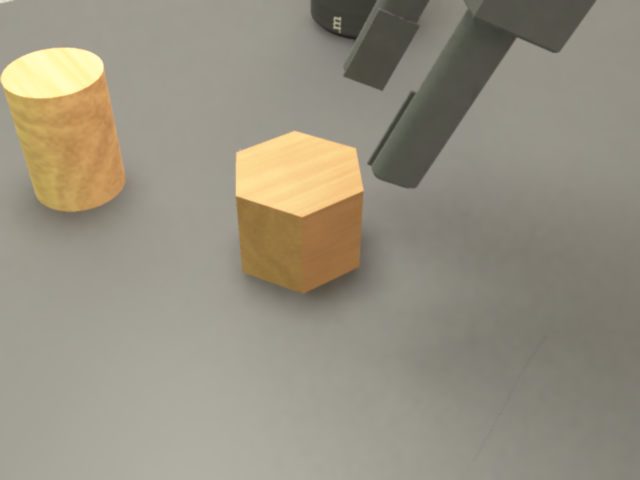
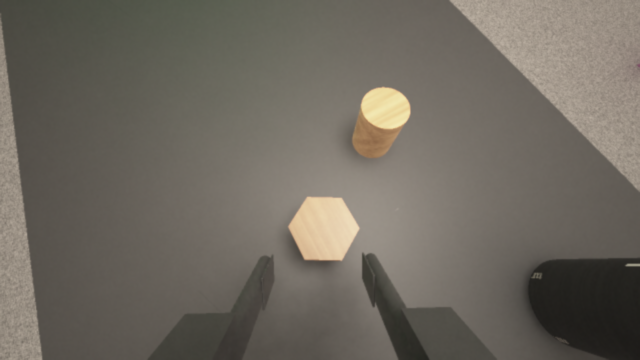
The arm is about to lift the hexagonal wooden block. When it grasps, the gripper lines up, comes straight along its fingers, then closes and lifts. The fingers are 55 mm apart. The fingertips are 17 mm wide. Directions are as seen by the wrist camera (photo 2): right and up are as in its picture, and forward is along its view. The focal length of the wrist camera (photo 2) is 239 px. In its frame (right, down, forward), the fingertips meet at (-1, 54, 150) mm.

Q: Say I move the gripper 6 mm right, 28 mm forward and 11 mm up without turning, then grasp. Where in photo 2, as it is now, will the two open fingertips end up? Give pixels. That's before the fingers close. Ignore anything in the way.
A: (288, 238) and (362, 237)

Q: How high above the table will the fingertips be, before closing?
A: 38 mm

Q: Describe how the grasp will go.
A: It slips out of the fingers as they lift.
